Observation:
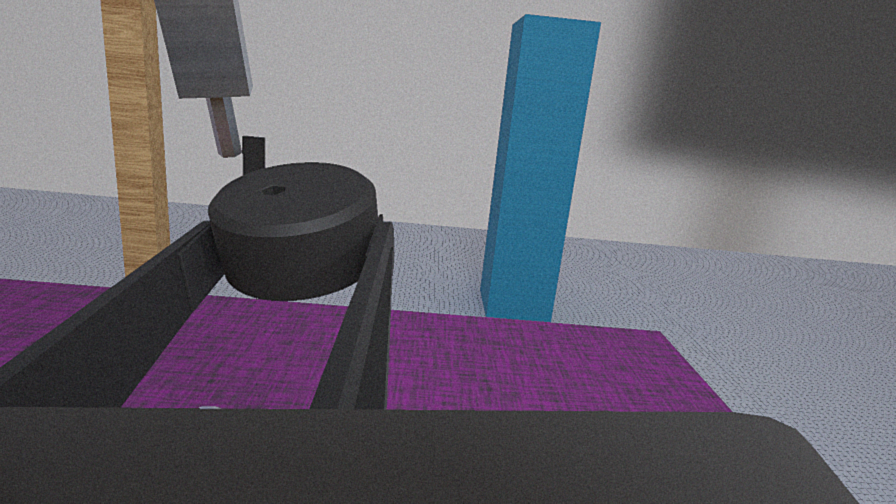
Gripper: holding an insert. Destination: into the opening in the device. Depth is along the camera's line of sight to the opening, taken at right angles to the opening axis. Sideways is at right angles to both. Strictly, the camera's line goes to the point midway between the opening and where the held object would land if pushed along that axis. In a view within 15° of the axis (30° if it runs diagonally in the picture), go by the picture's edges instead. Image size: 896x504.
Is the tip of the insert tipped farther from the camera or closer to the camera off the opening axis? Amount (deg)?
3° farther

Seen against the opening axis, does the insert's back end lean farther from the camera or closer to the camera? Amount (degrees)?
3° closer

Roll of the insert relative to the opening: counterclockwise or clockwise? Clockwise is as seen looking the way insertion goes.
Counterclockwise

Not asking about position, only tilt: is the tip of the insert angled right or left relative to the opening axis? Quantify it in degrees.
1° left

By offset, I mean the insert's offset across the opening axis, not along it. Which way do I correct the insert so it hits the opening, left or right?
right

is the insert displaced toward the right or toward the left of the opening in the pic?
toward the left

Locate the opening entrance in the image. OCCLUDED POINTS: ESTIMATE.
(273, 189)

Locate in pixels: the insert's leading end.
(230, 153)

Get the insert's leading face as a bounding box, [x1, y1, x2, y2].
[218, 149, 241, 158]

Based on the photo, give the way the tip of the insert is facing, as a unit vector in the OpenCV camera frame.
[-0.03, 0.83, 0.56]

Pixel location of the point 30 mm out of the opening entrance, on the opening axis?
(247, 59)

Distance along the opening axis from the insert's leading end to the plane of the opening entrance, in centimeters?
1.0 cm

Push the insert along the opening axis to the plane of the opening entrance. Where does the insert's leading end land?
(239, 194)

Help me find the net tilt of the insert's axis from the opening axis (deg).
4
